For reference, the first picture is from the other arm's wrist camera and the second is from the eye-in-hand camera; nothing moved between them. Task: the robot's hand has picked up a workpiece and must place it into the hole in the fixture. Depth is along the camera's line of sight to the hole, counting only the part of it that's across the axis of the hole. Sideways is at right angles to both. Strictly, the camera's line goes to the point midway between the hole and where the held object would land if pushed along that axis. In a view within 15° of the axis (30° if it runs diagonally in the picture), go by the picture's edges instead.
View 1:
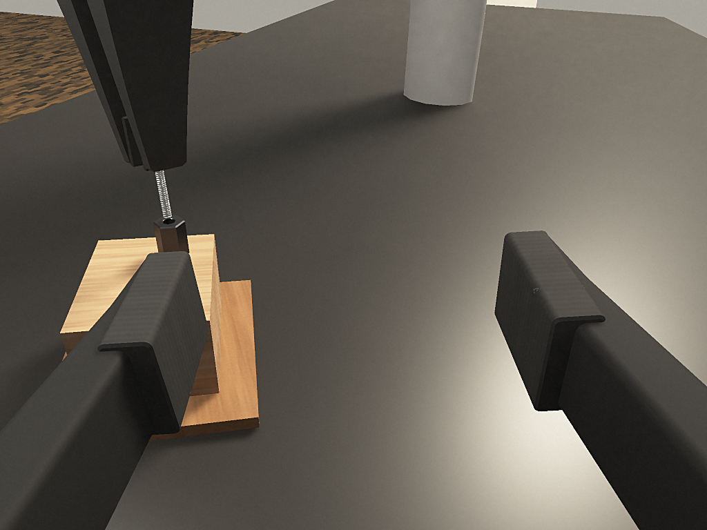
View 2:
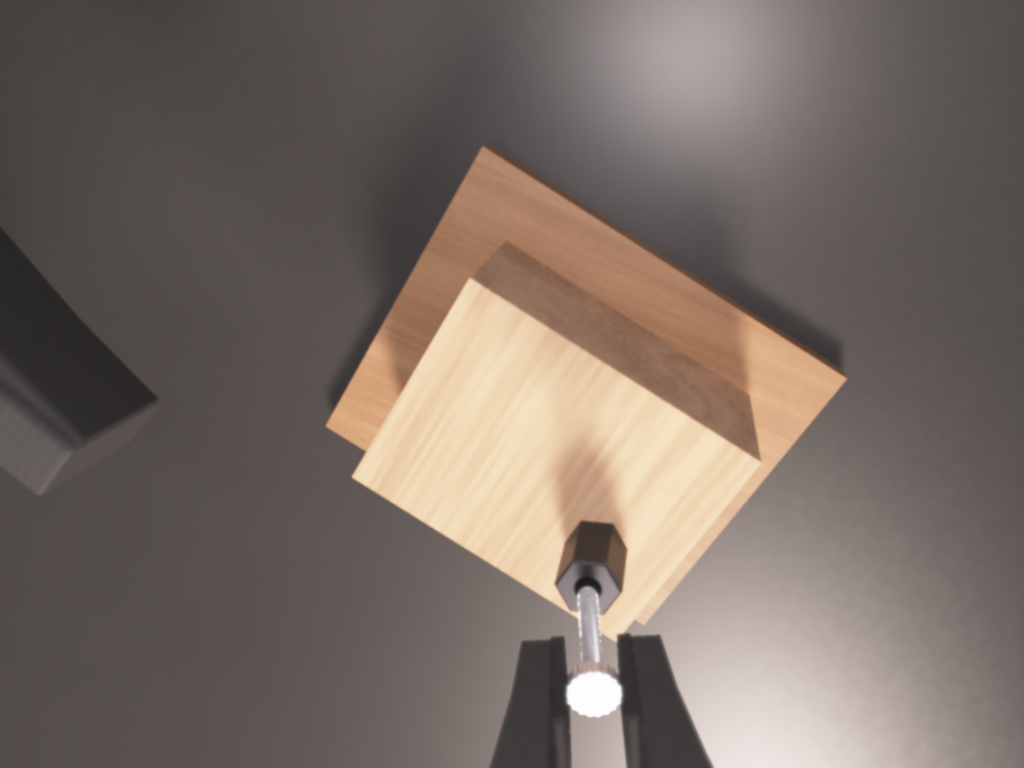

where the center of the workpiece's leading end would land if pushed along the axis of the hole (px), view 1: (168, 221)
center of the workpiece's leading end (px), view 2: (587, 594)
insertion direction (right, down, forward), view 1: [-0.04, 0.84, 0.53]
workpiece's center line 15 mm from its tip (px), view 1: (159, 175)
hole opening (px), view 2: (587, 589)
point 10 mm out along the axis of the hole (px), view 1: (164, 195)
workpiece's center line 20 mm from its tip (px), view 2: (593, 681)
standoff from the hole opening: 1.6 mm
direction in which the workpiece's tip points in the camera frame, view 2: [0.04, -0.37, 0.93]
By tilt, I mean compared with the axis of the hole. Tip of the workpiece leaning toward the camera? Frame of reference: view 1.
Yes
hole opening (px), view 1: (168, 221)
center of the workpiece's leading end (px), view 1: (167, 216)
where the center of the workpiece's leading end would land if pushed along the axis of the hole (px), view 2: (588, 588)
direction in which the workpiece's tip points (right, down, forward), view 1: [0.03, 0.91, 0.42]
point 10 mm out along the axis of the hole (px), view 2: (580, 626)
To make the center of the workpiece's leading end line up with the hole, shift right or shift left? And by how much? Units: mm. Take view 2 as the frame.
left, 0.1 mm
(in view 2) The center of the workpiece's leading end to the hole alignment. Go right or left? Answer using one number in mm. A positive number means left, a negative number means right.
0.1
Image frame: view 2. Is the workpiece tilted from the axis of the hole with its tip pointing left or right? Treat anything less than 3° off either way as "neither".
left
